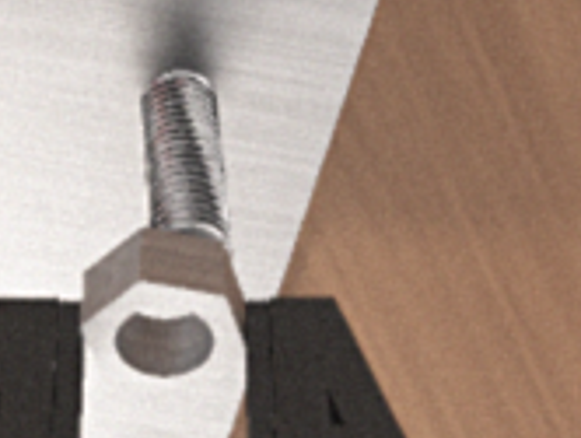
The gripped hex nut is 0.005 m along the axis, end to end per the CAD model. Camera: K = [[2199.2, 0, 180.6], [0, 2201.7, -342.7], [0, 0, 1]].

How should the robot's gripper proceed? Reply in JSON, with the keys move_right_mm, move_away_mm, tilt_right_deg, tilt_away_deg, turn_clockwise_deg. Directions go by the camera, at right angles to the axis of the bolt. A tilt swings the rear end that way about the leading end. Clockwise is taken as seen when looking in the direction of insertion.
{"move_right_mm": 1.8, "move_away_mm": 1.1, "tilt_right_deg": 3, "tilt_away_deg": -4, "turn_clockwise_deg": 0}

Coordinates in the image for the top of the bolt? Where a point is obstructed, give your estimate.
[190, 258]

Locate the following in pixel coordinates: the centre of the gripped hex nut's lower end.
[164, 282]

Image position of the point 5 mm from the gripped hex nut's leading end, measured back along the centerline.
[164, 340]

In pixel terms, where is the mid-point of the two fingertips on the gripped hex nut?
[164, 328]

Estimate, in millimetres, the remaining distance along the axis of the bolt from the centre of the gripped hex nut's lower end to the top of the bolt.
3.4 mm

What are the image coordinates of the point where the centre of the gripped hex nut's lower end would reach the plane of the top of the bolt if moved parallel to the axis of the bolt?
[162, 248]

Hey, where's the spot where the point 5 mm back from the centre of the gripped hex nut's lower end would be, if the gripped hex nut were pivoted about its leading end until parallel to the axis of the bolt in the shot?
[168, 337]
